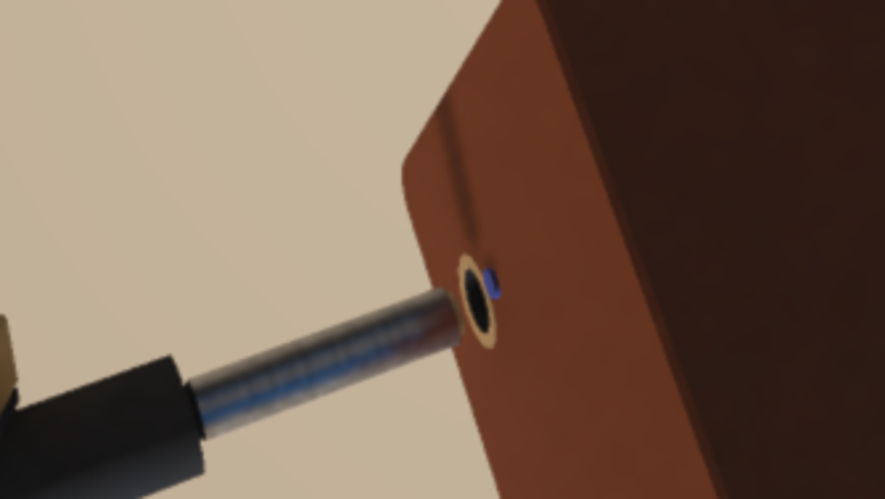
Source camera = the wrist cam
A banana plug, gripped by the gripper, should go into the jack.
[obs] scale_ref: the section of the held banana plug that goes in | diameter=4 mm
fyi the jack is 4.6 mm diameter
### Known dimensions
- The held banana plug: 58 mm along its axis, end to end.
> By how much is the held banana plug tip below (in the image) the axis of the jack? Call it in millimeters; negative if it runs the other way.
0.3

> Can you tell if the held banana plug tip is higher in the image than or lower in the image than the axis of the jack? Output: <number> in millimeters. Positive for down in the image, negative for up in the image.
0.3

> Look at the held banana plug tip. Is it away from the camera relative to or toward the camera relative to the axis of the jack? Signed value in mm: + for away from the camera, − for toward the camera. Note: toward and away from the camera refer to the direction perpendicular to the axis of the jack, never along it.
-1.9

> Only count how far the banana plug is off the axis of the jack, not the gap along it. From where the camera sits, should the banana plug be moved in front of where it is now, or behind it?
behind

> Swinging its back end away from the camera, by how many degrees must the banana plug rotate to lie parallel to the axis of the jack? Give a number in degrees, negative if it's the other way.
-2

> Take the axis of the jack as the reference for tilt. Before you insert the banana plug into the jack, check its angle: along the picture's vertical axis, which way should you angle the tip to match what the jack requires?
Down

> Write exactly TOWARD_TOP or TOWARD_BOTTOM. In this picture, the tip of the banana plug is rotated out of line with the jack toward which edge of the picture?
TOWARD_TOP
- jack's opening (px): (477, 300)
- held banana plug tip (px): (456, 312)
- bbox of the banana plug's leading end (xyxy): [448, 292, 464, 333]
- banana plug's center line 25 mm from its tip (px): (71, 457)
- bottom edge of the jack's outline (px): (486, 333)
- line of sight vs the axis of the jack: 74°
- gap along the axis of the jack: 2.1 mm
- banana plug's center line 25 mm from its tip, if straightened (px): (68, 440)
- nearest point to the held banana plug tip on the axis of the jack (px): (448, 310)
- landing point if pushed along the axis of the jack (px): (486, 303)
